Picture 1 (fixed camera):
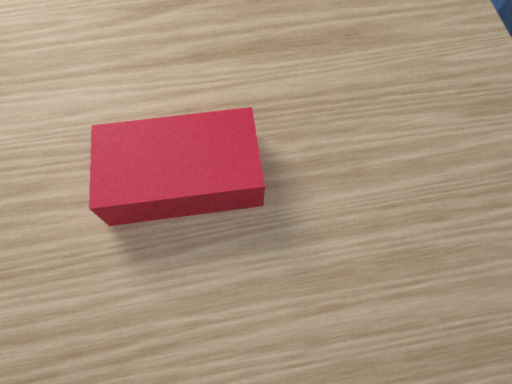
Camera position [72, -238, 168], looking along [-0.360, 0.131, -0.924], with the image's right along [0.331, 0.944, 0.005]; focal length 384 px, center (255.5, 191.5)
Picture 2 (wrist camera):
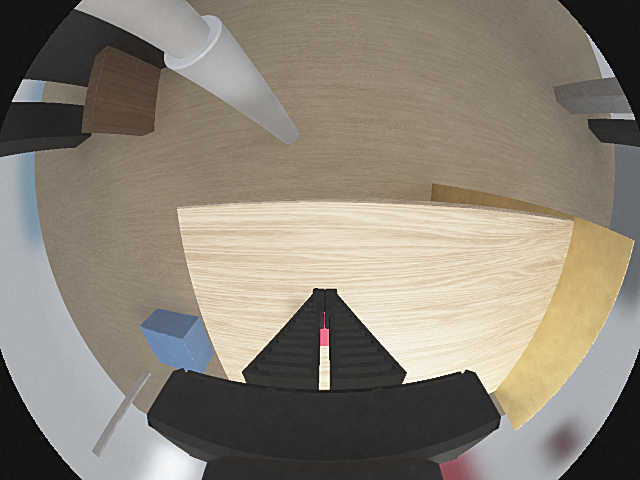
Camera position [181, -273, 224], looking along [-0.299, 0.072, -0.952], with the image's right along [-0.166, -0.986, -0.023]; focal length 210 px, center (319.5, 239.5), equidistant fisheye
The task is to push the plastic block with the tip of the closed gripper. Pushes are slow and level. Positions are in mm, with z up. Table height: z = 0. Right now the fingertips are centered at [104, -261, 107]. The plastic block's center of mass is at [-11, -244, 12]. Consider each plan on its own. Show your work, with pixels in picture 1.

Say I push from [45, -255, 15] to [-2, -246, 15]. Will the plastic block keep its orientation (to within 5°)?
Center of mass: [180, 166]
Path: [188, 294] to [180, 183]
The line of the push goes through the center of mass.
That leaves almost no lever to turn it.
Answer: Yes

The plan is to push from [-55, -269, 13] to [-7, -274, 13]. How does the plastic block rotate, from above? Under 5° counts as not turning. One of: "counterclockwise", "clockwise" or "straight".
Center of mass: [180, 166]
Path: [107, 105] to [115, 194]
Looking along the push, its line passes 29 mm right of the center of mass.
Pushing on the right turns it counterclockwise.
Answer: counterclockwise
